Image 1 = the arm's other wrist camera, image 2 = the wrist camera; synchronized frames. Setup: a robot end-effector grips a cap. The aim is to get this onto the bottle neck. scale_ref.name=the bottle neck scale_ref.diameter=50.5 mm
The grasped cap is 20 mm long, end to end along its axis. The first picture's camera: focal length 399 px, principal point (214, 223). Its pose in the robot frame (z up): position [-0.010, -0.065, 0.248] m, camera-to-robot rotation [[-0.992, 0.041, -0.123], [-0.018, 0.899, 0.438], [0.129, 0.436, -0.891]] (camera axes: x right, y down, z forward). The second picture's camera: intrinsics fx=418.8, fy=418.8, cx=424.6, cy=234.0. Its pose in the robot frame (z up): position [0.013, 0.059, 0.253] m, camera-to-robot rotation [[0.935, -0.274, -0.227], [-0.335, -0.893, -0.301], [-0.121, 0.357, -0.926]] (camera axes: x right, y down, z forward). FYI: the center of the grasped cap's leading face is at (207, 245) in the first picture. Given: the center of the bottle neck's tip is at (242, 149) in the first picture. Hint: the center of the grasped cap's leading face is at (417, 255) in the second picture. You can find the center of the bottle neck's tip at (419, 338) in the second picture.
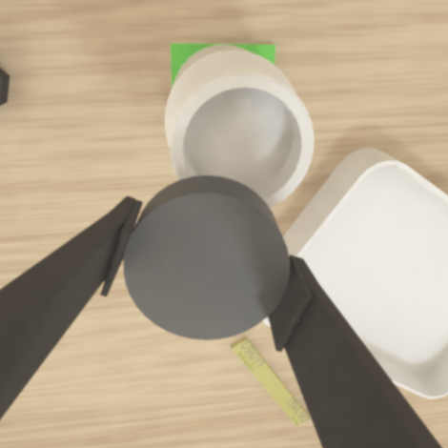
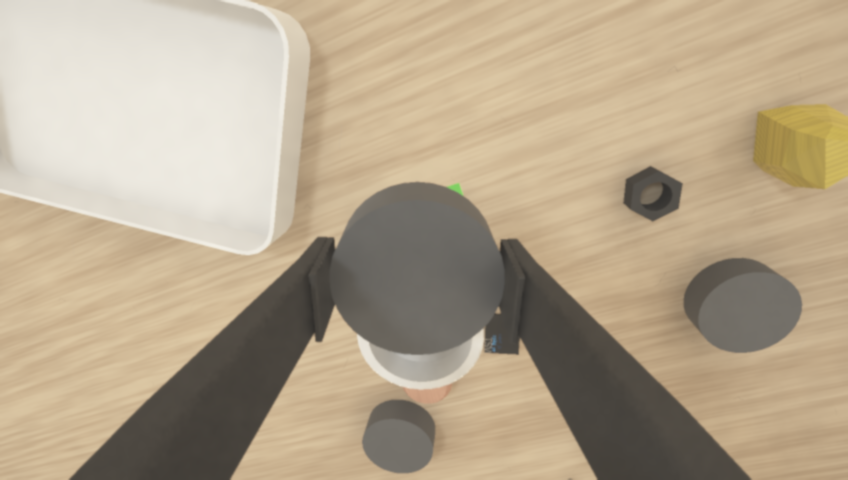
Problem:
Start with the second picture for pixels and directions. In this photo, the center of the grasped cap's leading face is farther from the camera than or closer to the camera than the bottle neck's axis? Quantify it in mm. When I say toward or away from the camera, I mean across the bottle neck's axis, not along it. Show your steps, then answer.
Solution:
The second picture: leading end at (417, 255), bottle neck at (419, 338)
The first picture: leading end at (207, 245), bottle neck at (242, 149)
Let g be the gap along the axis, d the offset away from the second picture's camera, and s the offset to the right in the second picture
s ≈ -4.6 mm
In the second picture it looks -28.5 mm out along the axis: 0.55 g + 0.83 d + 0.02 s = -28.5
In the first picture it looks 27.6 mm out along the axis: 0.29 g - 0.62 d - 0.73 s = 27.6
Solving: g = 4.3 mm, d = -37.1 mm
So: closer, 37.1 mm
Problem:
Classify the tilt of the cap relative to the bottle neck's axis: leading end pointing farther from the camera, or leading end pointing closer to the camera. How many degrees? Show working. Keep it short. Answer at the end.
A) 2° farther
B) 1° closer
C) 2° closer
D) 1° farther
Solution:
If it were straight, the cap would be seen about 23° from end-on
It's seen about 25° from end-on
Its back end leans 25 - 23 = 2° farther from the camera, so its leading end points closer to the camera
So: C
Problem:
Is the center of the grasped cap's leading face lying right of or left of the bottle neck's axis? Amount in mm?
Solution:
left, 4.6 mm
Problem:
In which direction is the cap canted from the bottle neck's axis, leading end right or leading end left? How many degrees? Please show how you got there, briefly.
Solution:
Leading end at (417, 255)
20 mm back along its center line: (417, 283)
If it were straight, that would be at (413, 280)
The difference has a component of 3.8 px right
At about 3.21 px/mm, that's 3.8 / 3.21 = 1.2 mm
Its back end leans asin(1.2 / 20) = 3° that way, so its leading end points left
So: left, 3°
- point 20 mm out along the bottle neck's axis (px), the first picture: (249, 167)
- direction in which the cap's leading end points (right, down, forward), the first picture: [-0.01, -0.38, 0.93]
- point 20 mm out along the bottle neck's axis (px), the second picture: (416, 371)
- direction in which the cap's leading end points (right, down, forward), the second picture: [-0.01, -0.38, 0.93]
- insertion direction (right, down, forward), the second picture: [0.04, -0.33, 0.94]
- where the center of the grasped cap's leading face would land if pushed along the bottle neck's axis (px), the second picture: (418, 251)
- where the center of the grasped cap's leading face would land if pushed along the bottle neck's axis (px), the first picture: (206, 239)
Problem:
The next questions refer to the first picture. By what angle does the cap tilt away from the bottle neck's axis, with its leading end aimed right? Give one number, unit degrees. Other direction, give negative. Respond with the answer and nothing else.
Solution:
1
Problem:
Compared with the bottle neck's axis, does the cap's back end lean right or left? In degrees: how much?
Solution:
left, 1°
